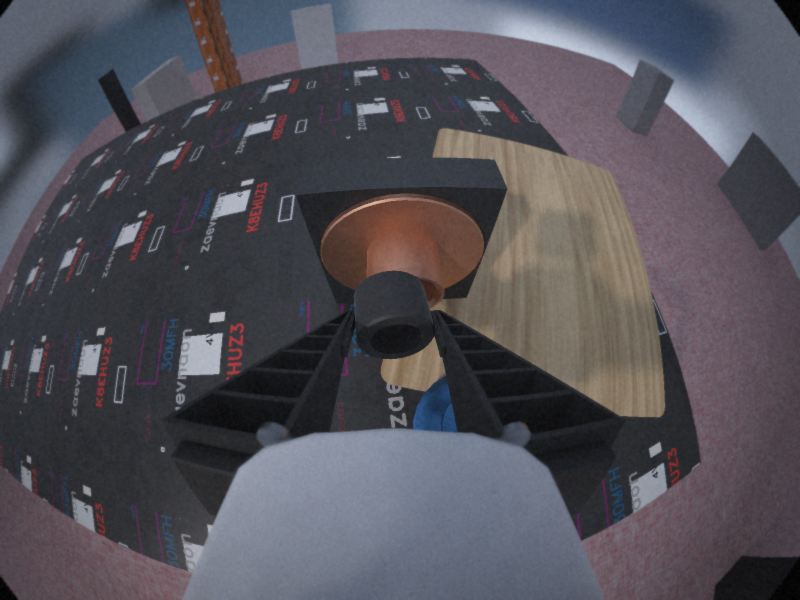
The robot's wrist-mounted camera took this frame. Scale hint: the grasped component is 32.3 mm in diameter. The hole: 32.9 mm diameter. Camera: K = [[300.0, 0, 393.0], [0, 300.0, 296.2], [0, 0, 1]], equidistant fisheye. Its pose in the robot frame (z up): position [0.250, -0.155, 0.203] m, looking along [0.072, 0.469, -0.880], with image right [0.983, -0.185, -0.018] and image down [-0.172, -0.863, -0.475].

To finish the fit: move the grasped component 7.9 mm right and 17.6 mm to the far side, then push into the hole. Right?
Not yet. Tilt the grasped component's tail end 6 degrees left and 13 degrees to the far side, pivoting on its leading end. Then make that move, and guide it straight in.
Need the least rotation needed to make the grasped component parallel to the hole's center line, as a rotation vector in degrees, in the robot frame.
[13, -2, -6]
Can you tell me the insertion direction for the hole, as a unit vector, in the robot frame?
[0.15, 0.99, 0.00]
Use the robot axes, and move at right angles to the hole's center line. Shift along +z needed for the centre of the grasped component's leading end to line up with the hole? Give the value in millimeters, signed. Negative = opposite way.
-17.4
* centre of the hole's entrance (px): [405, 297]
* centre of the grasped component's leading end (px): [389, 296]
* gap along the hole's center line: 8.7 mm
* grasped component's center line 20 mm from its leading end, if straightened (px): [390, 338]
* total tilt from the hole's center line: 14 degrees
